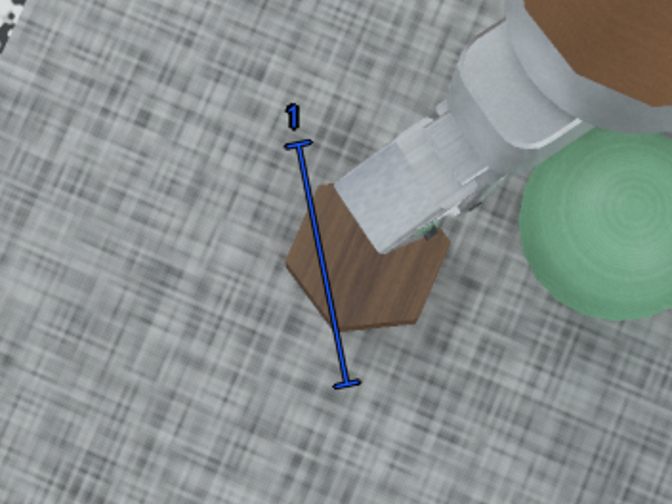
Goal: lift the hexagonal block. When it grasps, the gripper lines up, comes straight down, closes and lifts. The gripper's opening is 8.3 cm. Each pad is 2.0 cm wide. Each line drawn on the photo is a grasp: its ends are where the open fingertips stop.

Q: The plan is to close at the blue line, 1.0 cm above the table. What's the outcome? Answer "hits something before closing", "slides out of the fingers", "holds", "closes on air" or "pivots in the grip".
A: holds
